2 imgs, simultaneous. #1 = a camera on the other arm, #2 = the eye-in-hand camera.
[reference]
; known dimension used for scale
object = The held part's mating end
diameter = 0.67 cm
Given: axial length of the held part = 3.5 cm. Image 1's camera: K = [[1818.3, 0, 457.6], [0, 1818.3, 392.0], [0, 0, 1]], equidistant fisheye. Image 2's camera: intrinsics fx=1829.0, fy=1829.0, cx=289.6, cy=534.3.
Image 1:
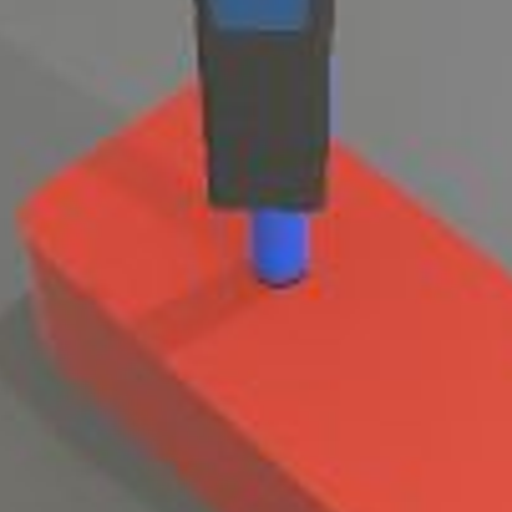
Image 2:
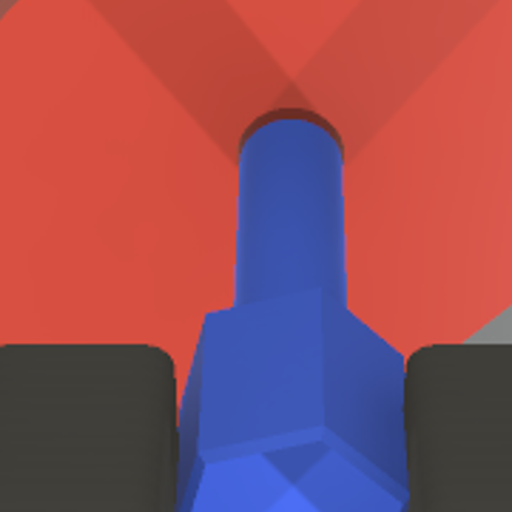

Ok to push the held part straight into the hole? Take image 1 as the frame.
Yes. It's lined up and straight, so slide it straight in.
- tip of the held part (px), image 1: [279, 260]
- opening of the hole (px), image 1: [279, 265]
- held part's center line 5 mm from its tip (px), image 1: [278, 233]
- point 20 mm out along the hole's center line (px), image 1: [275, 154]
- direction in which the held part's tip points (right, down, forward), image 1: [-0.06, 0.57, 0.82]
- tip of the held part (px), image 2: [290, 164]
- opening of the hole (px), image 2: [290, 155]
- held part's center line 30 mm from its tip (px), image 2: [290, 460]
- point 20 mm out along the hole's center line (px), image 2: [290, 336]
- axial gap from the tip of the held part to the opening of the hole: 1 mm
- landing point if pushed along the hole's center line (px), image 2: [290, 156]
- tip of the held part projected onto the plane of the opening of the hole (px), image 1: [279, 265]
